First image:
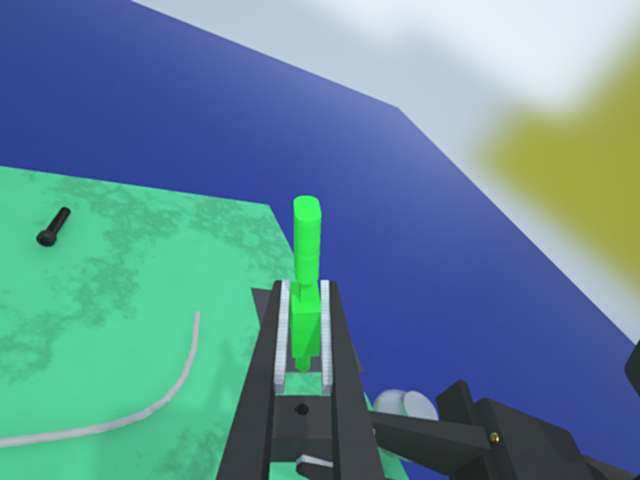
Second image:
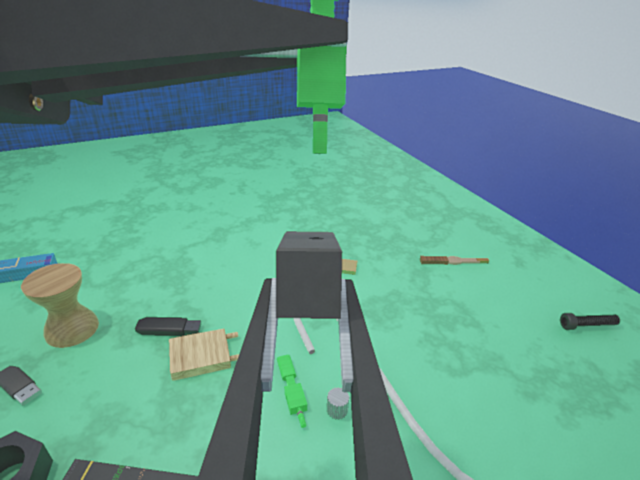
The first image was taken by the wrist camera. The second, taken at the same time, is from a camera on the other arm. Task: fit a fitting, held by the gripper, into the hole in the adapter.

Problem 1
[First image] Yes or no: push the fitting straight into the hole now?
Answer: No. Turn the fitting 6 degrees clockwise, as seen from its tail end. Move the fitting 0.5 mm closer to the camera. Then guide it straight in.
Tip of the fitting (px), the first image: [303, 366]
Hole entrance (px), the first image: [302, 409]
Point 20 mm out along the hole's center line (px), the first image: [303, 375]
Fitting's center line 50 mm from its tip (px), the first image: [306, 245]
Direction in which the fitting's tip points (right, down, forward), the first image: [-0.04, 0.80, 0.60]
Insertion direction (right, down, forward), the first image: [-0.04, 0.80, 0.60]
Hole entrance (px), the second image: [316, 238]
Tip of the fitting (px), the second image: [319, 153]
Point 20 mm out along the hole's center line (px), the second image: [317, 168]
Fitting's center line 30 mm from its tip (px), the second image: [321, 41]
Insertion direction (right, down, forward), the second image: [-0.02, 0.99, 0.13]
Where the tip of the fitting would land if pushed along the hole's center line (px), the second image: [318, 238]
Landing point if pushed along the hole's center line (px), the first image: [302, 408]
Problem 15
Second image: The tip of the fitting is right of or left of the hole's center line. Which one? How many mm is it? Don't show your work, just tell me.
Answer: Right, 0.5 mm
